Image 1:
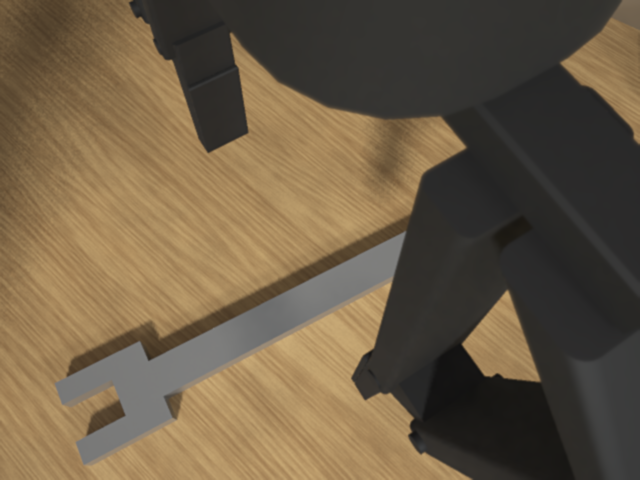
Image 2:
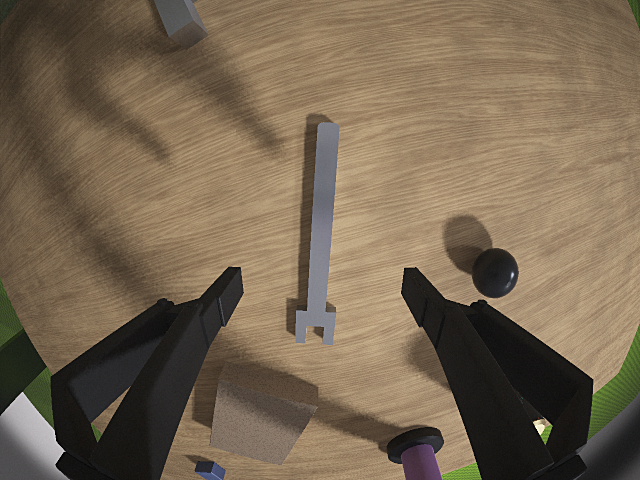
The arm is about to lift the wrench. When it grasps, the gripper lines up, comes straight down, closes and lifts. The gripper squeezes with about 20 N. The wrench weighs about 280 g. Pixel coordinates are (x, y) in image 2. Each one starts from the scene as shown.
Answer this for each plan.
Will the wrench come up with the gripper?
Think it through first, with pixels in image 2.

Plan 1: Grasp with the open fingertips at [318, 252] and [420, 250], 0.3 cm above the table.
Way in: a finger hits the wrench at [316, 246].
Answer: No.

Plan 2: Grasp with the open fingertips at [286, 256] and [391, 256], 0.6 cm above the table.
Way in: clear.
The fingers overlap it by 0.3 cm from their tips.
Width at the pads: 1.6 cm
Once gripped, the pads press on it head-on.
Weight: about 280 g
Center of mass: [319, 256], 0.0 cm horizontally from the middle of where it's gripped
The pads can hold that.
Answer: Yes.

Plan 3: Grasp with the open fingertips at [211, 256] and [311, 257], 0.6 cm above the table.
Way in: a finger hits the wrench at [313, 267].
Answer: No.

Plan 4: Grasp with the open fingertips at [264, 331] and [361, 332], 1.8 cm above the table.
Way in: clear.
Between the pads: nothing. They close 0.8 cm short of it.
Answer: No.
